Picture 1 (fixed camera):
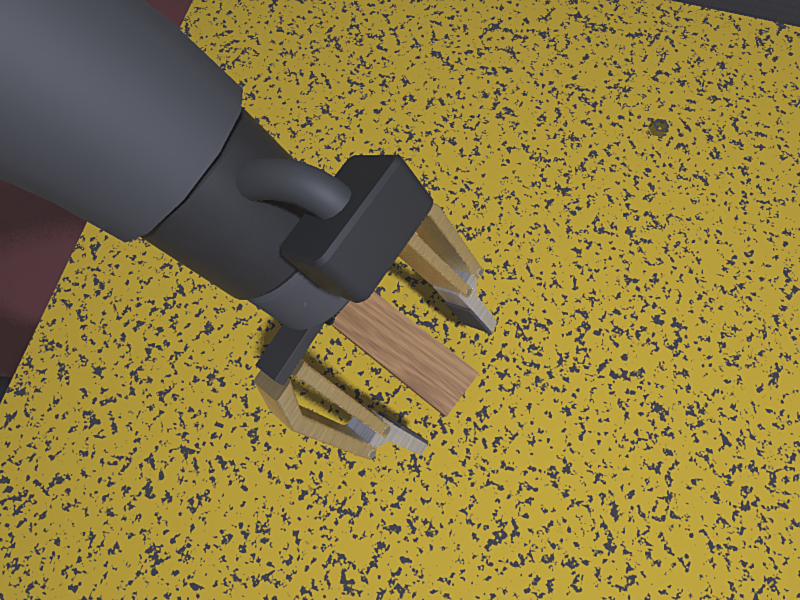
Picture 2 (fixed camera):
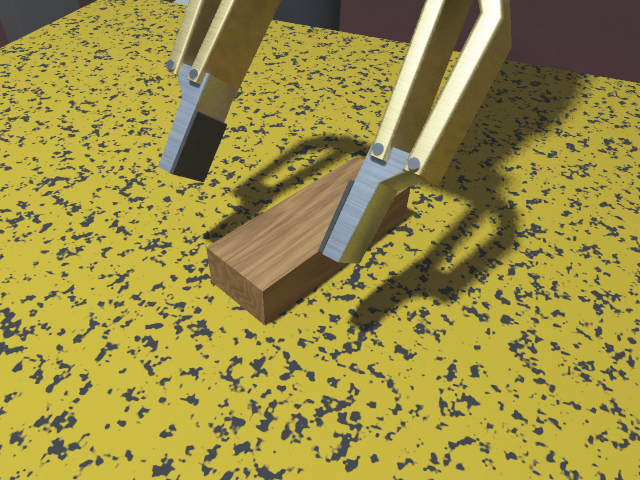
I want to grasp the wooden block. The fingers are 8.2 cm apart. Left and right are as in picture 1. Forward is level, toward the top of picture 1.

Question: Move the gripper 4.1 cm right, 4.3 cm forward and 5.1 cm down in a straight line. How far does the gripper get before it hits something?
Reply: About 3.1 cm
